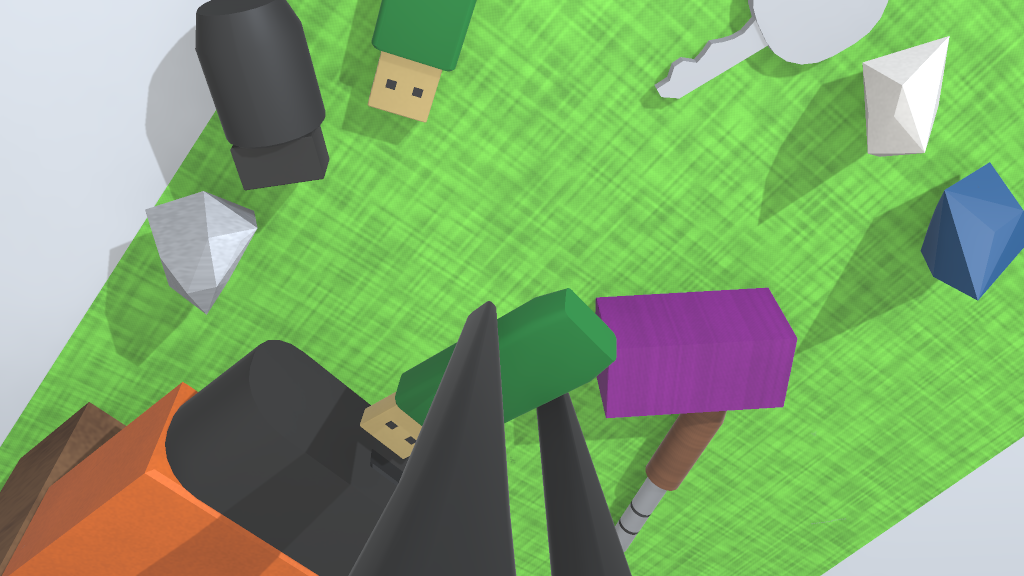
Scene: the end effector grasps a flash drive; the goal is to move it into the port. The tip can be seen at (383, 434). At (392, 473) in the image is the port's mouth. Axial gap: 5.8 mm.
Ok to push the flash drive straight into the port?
No. Tilt the flash drive's tail end 5 degrees toward the top of the picture and 11 degrees further from the camera, pivoting on its tip. Shift the flash drive 7.3 mm toward the bottom of the picture and 4.5 mm further from the camera. Then push it straight in.
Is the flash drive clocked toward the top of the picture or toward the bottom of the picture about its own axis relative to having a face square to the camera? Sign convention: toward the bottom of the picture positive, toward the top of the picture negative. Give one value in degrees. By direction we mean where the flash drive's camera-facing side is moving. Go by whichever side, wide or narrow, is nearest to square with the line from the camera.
35
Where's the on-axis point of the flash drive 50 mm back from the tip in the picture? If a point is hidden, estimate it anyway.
(587, 326)
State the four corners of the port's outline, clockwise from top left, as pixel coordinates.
(371, 448), (413, 480), (413, 498), (369, 465)
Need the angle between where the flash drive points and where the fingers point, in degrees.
78 degrees
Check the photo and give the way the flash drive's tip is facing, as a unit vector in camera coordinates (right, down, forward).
[-0.75, 0.44, 0.49]
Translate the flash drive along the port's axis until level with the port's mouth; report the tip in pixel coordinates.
(362, 449)
